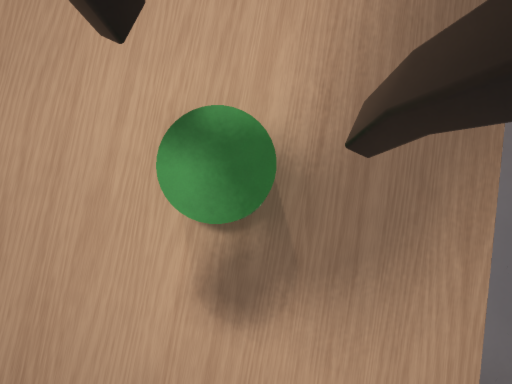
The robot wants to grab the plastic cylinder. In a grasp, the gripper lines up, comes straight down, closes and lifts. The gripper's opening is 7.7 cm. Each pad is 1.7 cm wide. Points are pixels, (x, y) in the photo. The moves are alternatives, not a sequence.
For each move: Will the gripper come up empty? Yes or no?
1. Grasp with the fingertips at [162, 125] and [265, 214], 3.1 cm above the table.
No
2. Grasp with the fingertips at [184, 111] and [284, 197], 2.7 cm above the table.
No
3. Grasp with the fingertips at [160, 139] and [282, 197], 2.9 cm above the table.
No
